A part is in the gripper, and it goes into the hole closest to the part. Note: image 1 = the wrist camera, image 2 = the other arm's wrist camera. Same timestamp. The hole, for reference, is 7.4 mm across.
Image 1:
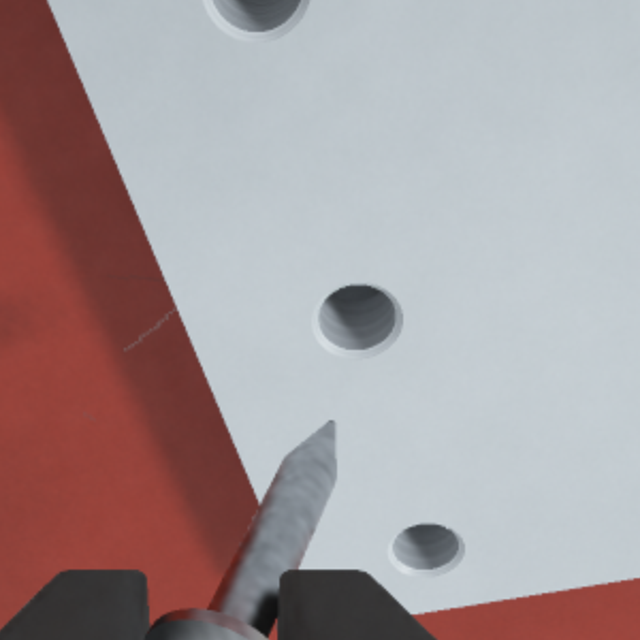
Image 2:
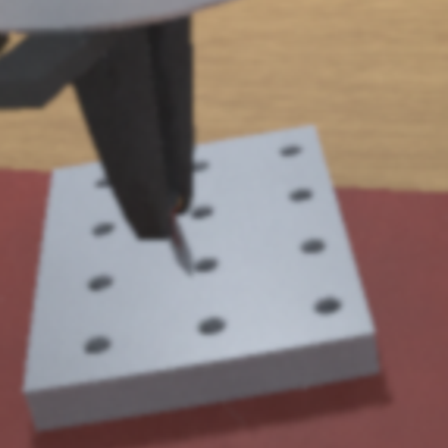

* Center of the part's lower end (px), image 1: (332, 423)
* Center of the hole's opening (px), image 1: (357, 321)
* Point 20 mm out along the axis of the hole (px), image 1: (361, 458)
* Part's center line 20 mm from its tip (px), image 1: (253, 589)
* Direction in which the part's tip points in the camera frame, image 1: [0.35, -0.61, 0.71]
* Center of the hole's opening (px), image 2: (211, 325)
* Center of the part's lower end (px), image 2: (191, 276)
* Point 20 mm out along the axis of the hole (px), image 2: (198, 263)
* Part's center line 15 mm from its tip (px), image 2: (176, 237)
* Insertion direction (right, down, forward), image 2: [0.11, 0.89, 0.45]
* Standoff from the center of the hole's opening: 18 mm
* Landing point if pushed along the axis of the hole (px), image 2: (203, 331)
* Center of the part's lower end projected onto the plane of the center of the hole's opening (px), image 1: (331, 307)
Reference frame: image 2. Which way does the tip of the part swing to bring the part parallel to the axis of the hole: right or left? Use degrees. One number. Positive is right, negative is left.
-7
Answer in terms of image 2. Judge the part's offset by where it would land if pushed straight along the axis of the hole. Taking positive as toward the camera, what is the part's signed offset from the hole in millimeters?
+2 mm
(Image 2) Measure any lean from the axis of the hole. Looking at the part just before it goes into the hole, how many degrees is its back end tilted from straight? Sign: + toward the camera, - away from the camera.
+14°
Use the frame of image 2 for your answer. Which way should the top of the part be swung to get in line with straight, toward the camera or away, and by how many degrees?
Away from the camera, 14°
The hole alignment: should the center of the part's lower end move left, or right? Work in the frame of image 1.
Right
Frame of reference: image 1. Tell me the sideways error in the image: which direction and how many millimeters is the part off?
Left, 2 mm
